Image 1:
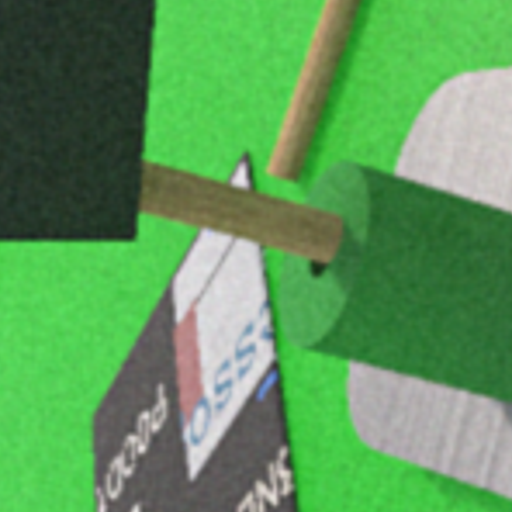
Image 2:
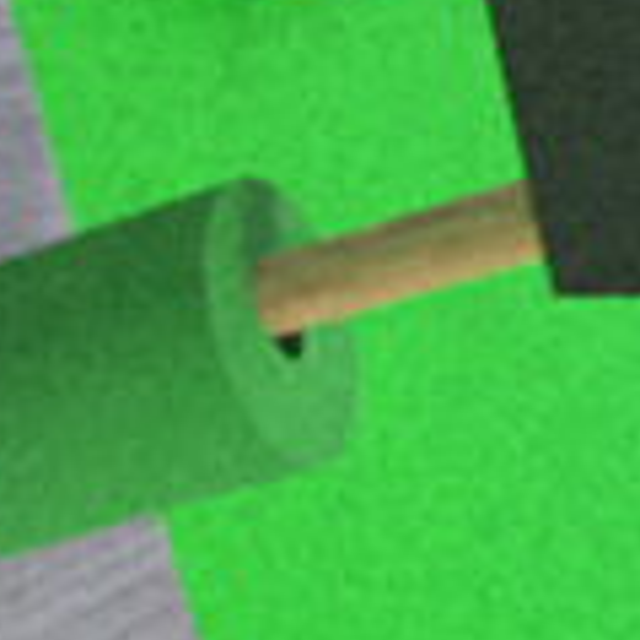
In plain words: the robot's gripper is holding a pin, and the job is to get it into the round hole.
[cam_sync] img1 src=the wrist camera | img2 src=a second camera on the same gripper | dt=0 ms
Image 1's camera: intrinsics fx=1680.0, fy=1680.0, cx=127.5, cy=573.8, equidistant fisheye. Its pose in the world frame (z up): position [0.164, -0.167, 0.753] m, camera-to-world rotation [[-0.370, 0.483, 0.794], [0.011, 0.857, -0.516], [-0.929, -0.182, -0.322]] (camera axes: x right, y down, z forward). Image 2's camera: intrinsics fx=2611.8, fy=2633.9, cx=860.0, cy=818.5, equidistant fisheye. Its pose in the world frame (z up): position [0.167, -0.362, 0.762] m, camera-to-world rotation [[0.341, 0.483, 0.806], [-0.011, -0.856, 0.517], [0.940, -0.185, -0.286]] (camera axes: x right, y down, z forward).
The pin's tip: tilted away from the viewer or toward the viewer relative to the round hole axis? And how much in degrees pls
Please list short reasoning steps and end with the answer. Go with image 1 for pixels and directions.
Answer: If it were straight, the pin would be seen about 67° from end-on
It's seen about 67° from end-on
Its rear end leans 67 - 67 = 0°
Answer: 0 degrees
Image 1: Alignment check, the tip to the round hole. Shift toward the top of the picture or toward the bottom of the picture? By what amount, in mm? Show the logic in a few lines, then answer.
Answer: Tip at (330, 238), round hole at (321, 253)
Gap along the axis ≈ 0.2 mm
Pushed straight in, it lands at (332, 239)
Its miss has a component of 16.6 px toward the top of the picture
Scale that way ≈ 11.51 px/mm
Offset = 16.6 / 11.51 = 1.4 mm
Answer: 1.4 mm down
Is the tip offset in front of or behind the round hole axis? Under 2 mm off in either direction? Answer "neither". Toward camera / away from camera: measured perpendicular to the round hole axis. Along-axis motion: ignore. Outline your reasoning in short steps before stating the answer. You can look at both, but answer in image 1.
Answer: Image 1: tip at (330, 238), round hole at (321, 253)
Image 2: tip at (269, 297), round hole at (284, 320)
Let g be the gap along the axis, d the offset away from image 1's camera, and s the offset downward in image 1
s ≈ -1.4 mm
In image 1 it looks -0.4 mm out along the axis: 0.92 g + 0.39 d = -0.4
In image 2 it looks -1.5 mm across the axis (down is positive): 1.0 d + 0.06 s = -1.5
Solving: g = 0.2 mm, d = -1.4 mm
Answer: neither
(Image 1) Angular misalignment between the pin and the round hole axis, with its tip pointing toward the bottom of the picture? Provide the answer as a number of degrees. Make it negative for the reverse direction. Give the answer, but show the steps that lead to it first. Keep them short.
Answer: Tip at (330, 238)
10 mm back along its center line: (224, 208)
If it were straight, that would be at (224, 208)
The difference has a component of 0.0 px toward the bottom of the picture
At about 11.86 px/mm, that's 0.0 / 11.86 = 0.0 mm
Its rear end leans asin(0.0 / 10) = 0° that way
Answer: 0
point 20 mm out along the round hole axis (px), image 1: (105, 194)
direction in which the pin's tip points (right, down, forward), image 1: [0.93, 0.18, 0.32]
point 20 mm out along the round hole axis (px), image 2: (608, 225)
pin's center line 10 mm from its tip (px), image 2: (427, 248)
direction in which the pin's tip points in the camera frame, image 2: [-0.94, 0.19, 0.29]
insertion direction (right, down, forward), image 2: [-0.94, 0.19, 0.29]
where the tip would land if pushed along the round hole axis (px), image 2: (267, 297)
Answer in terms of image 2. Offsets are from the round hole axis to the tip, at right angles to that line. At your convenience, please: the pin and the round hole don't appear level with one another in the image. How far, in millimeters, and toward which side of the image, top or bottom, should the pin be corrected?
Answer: Toward the bottom, 1.5 mm
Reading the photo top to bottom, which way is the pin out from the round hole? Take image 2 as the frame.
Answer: Toward the top
